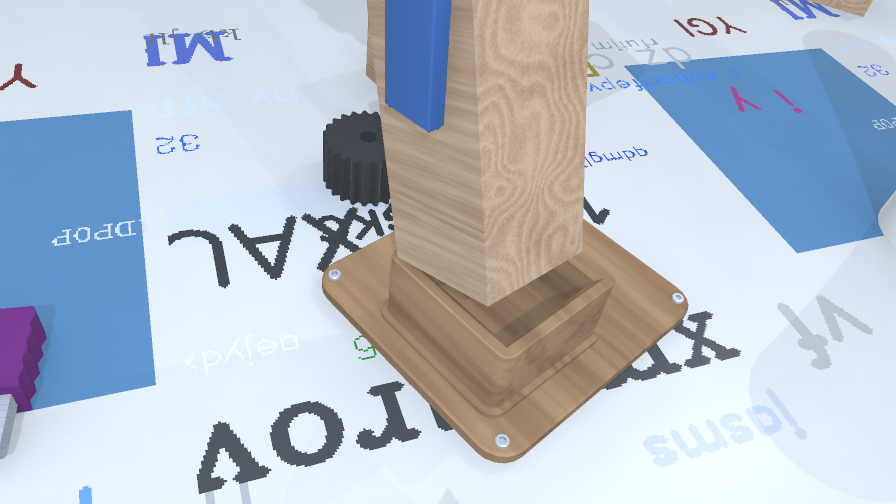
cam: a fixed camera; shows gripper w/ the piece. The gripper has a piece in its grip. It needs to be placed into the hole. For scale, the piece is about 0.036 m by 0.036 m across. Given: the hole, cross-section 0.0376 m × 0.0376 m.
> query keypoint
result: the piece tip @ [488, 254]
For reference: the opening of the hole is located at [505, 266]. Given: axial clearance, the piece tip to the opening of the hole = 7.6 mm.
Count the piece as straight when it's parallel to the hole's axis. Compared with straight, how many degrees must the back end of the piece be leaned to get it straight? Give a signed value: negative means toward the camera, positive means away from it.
-13°
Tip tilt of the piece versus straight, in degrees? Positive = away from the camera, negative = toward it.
-13°
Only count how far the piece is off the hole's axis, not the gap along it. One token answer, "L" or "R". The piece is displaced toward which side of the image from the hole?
L
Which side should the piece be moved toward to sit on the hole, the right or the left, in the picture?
right
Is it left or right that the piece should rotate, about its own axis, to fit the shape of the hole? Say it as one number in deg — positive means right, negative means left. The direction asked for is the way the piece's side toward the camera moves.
+1
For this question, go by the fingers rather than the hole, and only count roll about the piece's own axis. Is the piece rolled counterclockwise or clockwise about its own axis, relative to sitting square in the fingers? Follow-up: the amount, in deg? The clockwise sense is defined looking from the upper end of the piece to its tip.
0 deg
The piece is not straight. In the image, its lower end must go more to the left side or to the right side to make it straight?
left
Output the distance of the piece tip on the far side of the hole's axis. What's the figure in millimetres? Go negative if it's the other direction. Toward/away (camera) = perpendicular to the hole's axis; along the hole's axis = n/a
-5
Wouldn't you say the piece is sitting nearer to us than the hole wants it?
Yes
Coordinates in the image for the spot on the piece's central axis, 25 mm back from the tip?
[484, 171]
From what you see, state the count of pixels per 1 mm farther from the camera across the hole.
2.5
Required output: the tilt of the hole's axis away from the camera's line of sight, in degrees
45
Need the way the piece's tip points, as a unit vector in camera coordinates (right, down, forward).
[0.07, 0.86, 0.50]
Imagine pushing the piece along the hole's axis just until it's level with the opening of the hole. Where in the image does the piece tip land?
[484, 273]
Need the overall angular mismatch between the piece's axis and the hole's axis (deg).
19
